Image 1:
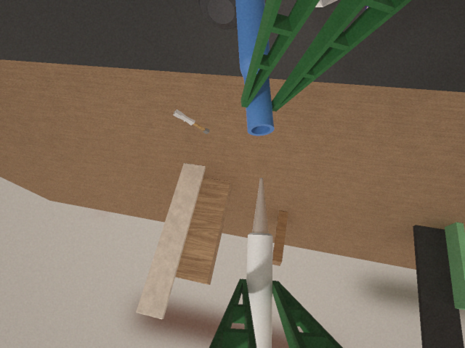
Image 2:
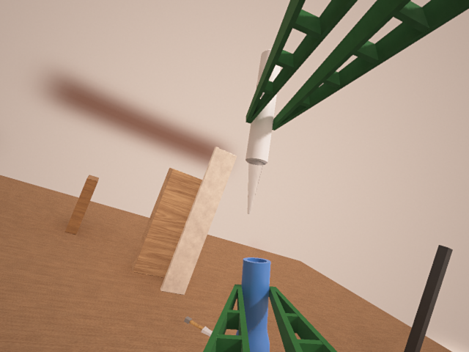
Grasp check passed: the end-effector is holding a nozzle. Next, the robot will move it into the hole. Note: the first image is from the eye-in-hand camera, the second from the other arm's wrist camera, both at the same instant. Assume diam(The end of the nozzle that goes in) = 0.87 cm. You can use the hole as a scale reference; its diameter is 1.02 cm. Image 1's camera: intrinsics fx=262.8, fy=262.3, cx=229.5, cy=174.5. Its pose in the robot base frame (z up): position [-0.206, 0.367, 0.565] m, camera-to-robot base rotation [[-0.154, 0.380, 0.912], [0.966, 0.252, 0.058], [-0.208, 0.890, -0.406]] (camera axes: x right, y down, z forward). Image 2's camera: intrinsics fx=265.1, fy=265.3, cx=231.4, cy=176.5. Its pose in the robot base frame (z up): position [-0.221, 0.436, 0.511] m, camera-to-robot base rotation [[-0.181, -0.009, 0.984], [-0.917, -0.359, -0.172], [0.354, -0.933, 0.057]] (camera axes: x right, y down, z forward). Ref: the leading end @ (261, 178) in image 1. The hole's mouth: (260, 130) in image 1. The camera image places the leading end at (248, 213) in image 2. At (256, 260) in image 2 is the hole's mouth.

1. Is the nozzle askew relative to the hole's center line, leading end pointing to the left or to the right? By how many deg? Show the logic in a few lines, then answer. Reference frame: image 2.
Leading end at (248, 213)
50 mm back along its center line: (260, 131)
If it were straight, that would be at (254, 128)
The difference has a component of 6.3 px to the right
At about 1.68 px/mm, that's 6.3 / 1.68 = 3.8 mm
Its back end leans asin(3.8 / 50) = 4° that way, so its leading end points to the left
Answer: 4° left
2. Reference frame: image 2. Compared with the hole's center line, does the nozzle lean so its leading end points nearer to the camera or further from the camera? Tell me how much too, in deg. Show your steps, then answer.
If it were straight, the nozzle would be seen about 89° from end-on
It's seen about 92° from end-on
Its back end leans 92 - 89 = 3° further from the camera, so its leading end points nearer to the camera
Answer: 3° nearer
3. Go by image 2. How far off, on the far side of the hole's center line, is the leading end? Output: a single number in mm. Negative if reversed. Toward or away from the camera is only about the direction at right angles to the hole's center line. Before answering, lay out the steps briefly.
Image 2: leading end at (248, 213), hole at (256, 260)
Image 1: leading end at (261, 178), hole at (260, 130)
Let g be the gap along the axis, d the offset away from image 2's camera, and s the offset to the right in image 2
s ≈ -5.9 mm
In image 2 it looks 24.7 mm out along the axis: 0.98 g + 0.18 d = 24.7
In image 1 it looks -1.8 mm across the axis (right is positive): -0.55 d - 0.83 s = -1.8
Solving: g = 23.0 mm, d = 12.2 mm
Answer: +12.2
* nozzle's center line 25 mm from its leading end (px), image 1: (260, 223)
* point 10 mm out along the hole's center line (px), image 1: (262, 147)
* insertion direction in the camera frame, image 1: [-0.04, -0.96, 0.28]
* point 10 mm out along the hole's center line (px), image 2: (258, 240)
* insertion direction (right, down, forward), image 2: [-0.07, 0.99, -0.11]
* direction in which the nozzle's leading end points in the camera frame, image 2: [-0.15, 0.97, -0.17]
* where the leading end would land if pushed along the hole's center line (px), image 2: (246, 255)
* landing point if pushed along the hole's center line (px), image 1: (258, 140)
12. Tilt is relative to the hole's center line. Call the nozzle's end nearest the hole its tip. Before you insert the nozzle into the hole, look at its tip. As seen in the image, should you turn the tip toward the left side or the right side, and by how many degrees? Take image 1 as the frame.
The left side, 6 degrees
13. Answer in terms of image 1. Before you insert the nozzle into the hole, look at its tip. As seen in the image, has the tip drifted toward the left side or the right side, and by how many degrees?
The right side, 6 degrees
